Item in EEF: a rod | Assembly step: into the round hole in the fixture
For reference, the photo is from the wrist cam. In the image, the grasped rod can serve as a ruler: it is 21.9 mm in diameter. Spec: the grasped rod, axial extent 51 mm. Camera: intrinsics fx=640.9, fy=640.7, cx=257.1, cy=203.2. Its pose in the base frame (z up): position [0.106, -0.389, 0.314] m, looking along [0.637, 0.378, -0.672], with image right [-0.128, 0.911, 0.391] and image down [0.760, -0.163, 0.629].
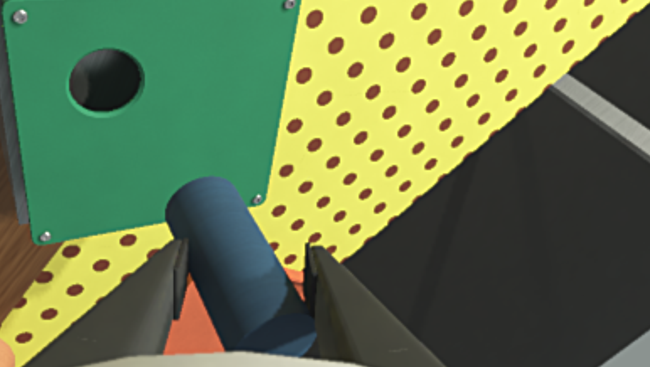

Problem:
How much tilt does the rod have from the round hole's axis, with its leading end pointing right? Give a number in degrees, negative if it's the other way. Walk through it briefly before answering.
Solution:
Leading end at [202, 207]
50 mm back along its center line: [274, 344]
If it were straight, that would be at [274, 344]
The difference has a component of 0.1 px left
At about 4.34 px/mm, that's 0.1 / 4.34 = 0.0 mm
Its back end leans asin(0.0 / 50) = 0° that way
Answer: 0

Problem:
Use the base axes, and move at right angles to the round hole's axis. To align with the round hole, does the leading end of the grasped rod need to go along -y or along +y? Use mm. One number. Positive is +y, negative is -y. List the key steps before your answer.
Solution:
Move right ≈ -9.9 mm, along [-0.38, 0.92, 0.00]
Move farther from the camera ≈ -0.2 mm, along [0.92, 0.38, 0.00]
y: -9.9 × 0.92 + -0.2 × 0.38 = -9.2 mm
Answer: -9.2

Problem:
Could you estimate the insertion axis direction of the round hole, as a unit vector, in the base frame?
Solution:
[0.00, 0.00, -1.00]

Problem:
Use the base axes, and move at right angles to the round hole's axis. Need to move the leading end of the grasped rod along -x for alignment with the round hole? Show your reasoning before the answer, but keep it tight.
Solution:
Move right ≈ -9.9 mm, along [-0.38, 0.92, 0.00]
Move farther from the camera ≈ -0.2 mm, along [0.92, 0.38, 0.00]
x: -9.9 × -0.38 + -0.2 × 0.92 = 3.6 mm
Answer: No

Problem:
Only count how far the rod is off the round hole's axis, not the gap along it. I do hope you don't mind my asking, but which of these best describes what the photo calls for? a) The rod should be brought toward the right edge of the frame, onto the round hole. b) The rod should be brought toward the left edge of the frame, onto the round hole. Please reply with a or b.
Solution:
b

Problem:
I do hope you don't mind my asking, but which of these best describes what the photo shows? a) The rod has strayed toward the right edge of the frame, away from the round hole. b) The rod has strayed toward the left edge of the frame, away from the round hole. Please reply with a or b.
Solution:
a

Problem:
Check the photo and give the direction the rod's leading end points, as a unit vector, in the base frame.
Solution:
[0.00, 0.00, -1.00]

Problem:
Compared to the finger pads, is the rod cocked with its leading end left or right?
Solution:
Left
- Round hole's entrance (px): [106, 84]
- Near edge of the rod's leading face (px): [190, 181]
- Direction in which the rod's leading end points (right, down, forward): [-0.39, -0.63, 0.67]
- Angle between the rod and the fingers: 35°
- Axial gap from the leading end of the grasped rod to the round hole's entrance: 77.1 mm
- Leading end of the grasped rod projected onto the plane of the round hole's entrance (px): [131, 73]
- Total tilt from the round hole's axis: 0°
